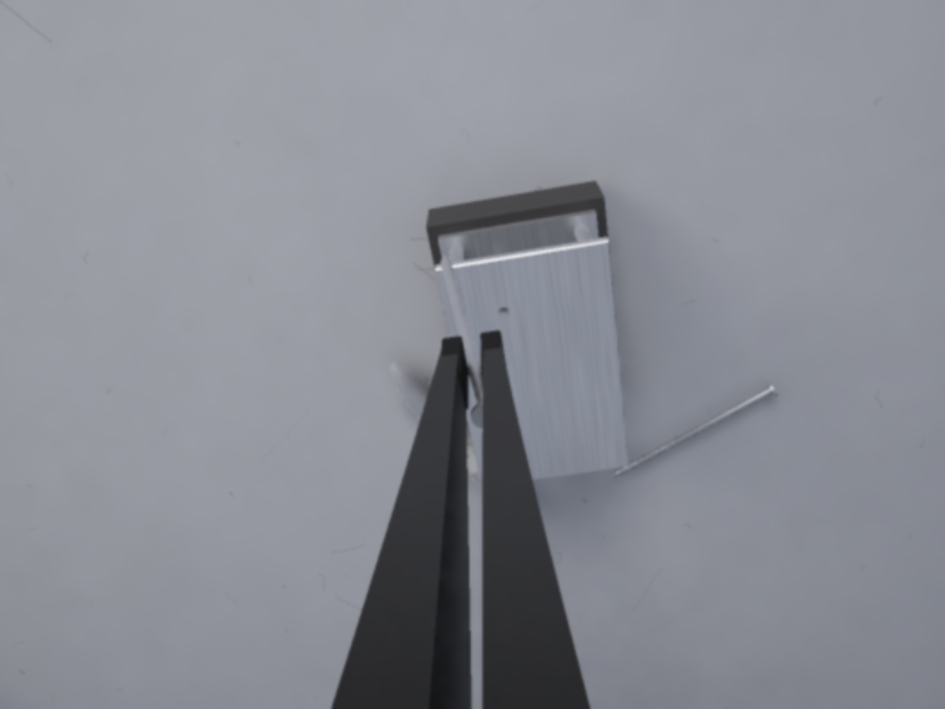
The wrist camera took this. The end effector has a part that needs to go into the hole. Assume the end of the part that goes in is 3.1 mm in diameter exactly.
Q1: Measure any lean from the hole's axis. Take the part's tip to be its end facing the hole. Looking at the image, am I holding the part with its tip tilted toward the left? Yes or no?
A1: Yes
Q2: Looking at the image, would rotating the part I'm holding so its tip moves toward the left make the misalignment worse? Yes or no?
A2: Yes
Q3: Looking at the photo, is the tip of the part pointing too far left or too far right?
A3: It's pointing too far left.
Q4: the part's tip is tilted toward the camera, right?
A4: yes
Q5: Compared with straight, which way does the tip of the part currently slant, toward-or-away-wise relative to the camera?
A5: Toward the camera
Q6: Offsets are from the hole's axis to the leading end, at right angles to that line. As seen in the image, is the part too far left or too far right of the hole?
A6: Too far left
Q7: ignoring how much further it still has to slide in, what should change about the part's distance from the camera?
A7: make it farther
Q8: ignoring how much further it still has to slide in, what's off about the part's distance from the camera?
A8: it's too close
